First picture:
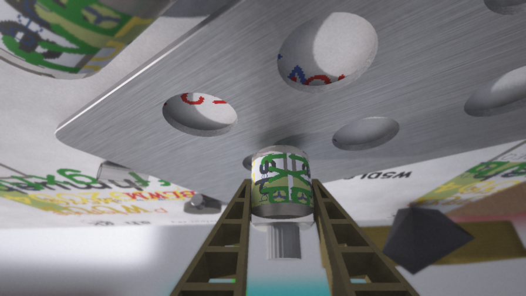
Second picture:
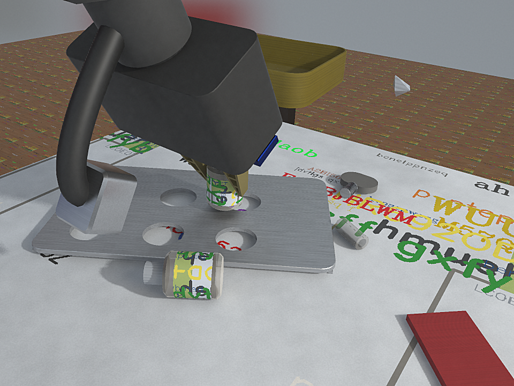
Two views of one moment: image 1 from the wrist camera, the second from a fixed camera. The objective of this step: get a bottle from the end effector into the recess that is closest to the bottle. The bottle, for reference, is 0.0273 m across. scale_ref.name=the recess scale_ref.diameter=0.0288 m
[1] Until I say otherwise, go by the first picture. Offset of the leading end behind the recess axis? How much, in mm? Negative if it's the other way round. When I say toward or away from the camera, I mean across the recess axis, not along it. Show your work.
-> The first picture: leading end at (280, 157), recess at (268, 163)
The second picture: leading end at (224, 202), recess at (242, 201)
Let g be the gap along the axis, d the offset away from the first picture's camera, and s the offset to the right in the first picture
s ≈ 6.1 mm
In the first picture it looks -3.0 mm out along the axis: 0.9 g + 0.43 d - 0.01 s = -3.0
In the second picture it looks -13.8 mm across the axis (right is positive): 0.55 d - 0.83 s = -13.8
Solving: g = 4.3 mm, d = -15.9 mm
=> -15.9
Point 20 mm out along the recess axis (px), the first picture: (269, 198)
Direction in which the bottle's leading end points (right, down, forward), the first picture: [0.00, -0.87, 0.49]
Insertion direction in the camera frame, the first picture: [-0.02, -0.87, 0.49]
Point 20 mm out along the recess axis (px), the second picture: (243, 178)
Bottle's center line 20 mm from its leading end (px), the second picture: (225, 179)
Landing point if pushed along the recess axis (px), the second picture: (224, 207)
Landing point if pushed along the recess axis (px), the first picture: (279, 149)
